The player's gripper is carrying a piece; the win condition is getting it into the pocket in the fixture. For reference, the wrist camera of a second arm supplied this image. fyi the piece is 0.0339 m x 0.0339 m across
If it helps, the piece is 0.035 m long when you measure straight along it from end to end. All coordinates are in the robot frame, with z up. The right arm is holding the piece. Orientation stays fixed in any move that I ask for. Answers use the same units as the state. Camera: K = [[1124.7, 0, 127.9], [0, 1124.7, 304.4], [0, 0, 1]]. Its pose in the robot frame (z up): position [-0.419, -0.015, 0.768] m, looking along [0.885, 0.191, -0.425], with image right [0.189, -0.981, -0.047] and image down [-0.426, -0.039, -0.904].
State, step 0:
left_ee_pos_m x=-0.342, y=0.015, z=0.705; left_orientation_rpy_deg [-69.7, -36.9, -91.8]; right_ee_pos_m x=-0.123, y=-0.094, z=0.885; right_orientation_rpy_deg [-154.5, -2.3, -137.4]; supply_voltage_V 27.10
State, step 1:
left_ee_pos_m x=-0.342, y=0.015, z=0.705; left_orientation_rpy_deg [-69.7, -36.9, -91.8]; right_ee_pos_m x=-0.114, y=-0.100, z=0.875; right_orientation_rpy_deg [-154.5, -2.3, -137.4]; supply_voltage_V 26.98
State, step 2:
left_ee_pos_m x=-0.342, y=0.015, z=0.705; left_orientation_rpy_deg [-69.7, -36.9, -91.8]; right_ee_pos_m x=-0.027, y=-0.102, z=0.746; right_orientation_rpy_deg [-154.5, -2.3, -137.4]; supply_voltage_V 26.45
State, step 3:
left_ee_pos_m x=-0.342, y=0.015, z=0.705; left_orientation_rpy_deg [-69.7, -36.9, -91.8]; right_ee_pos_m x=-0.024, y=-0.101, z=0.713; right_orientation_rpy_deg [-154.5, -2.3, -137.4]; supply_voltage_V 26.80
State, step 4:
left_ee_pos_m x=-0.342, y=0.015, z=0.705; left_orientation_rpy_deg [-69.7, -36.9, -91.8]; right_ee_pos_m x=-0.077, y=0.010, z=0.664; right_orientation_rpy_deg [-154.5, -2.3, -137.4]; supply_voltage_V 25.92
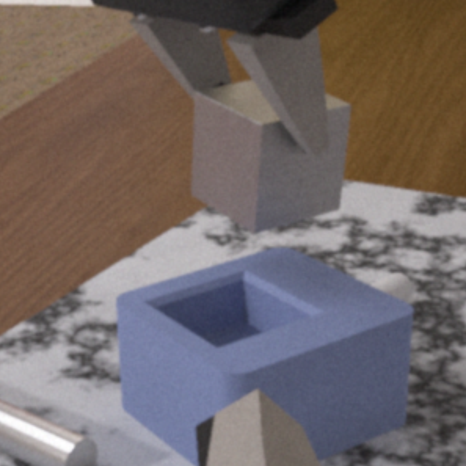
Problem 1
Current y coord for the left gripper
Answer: 0.015 m
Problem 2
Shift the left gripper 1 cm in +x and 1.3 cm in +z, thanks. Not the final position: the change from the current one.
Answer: x=0.010, y=0.000, z=0.013
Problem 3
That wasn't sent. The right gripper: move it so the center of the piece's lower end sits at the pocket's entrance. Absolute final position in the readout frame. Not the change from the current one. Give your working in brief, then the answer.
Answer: Now at x=-0.077, y=0.010, z=0.664
Move by x=-0.036, y=0.007, z=-0.020
x: -0.077 - 0.036 = -0.113
y: 0.010 + 0.007 = 0.017
z: 0.664 - 0.020 = 0.644
Answer: x=-0.113, y=0.017, z=0.644
